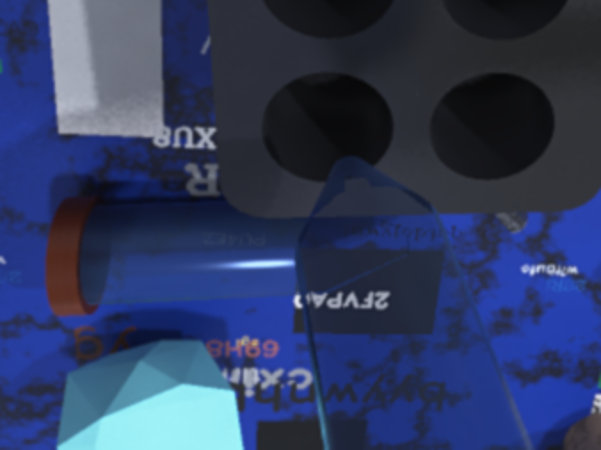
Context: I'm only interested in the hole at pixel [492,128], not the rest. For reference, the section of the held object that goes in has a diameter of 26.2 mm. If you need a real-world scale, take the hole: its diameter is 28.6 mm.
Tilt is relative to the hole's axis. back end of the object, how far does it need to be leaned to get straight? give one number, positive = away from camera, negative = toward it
-1.5°

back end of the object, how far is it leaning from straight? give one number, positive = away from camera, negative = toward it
+1.5°

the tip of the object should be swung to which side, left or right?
right

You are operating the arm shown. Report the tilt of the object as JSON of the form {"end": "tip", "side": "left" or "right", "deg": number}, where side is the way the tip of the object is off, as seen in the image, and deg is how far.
{"end": "tip", "side": "left", "deg": 9.6}

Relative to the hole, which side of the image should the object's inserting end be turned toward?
Right

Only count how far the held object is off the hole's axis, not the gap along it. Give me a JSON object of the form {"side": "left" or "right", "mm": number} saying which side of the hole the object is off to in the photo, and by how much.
{"side": "left", "mm": 30.9}

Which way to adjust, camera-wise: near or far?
Far.

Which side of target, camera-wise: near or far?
Near.
